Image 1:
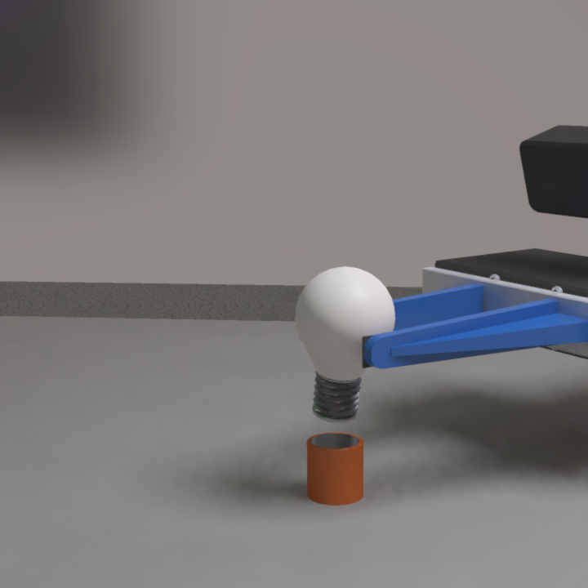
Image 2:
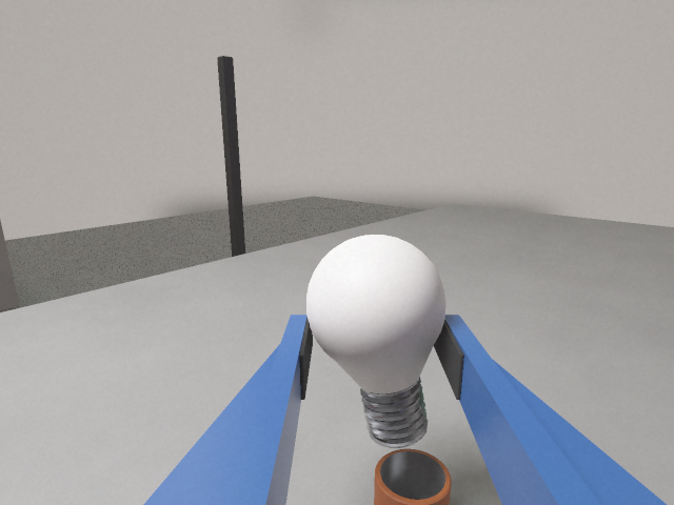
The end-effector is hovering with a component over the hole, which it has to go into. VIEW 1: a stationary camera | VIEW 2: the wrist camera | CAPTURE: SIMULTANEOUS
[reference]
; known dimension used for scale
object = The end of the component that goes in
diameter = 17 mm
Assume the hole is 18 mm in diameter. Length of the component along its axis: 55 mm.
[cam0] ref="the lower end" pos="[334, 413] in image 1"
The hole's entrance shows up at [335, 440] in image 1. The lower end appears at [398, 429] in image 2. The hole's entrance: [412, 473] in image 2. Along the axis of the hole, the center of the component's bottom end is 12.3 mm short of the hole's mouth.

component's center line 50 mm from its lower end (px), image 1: [348, 284]
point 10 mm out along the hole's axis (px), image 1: [335, 414]
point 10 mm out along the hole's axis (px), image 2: [414, 443]
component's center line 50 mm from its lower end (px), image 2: [367, 258]
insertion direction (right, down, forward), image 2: [0.00, 0.96, 0.28]
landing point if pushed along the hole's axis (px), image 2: [396, 465]
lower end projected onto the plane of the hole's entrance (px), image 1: [334, 445]

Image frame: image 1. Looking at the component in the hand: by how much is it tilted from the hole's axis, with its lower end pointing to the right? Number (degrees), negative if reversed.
-6

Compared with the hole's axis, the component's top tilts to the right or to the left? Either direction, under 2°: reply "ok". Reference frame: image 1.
right

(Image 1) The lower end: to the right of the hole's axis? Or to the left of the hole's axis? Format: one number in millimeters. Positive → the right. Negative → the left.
0

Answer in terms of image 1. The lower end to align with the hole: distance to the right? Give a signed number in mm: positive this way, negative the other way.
0

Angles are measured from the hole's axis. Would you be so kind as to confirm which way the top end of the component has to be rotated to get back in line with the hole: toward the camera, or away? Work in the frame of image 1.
Away

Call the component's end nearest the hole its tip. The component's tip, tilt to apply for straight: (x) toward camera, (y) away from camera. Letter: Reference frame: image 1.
x

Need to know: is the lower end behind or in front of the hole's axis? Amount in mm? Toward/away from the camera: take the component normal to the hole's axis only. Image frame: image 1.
in front, 5 mm

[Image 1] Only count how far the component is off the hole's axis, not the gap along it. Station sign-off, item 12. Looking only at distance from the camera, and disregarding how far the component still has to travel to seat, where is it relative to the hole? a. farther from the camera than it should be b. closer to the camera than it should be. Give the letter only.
b

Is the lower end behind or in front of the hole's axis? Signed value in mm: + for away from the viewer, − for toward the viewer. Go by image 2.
2

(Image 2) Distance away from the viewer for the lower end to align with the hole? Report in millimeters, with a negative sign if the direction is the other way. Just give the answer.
-2
